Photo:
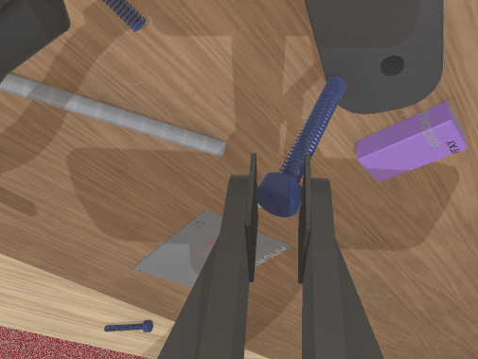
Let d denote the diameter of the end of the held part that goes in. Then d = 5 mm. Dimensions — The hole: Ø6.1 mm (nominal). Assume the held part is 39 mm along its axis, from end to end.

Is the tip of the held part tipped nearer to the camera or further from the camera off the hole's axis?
further
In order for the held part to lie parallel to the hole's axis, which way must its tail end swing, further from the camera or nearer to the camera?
further
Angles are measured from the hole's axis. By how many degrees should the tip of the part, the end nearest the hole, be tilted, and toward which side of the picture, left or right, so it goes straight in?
20° to the left
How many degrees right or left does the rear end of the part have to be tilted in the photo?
20° right.
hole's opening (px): (392, 66)
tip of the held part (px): (336, 84)
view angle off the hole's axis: 39°
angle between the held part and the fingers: 21°
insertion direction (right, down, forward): [0.01, -0.83, 0.55]
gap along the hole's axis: 3.7 mm
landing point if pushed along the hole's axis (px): (336, 74)
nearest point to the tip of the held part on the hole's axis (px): (394, 75)
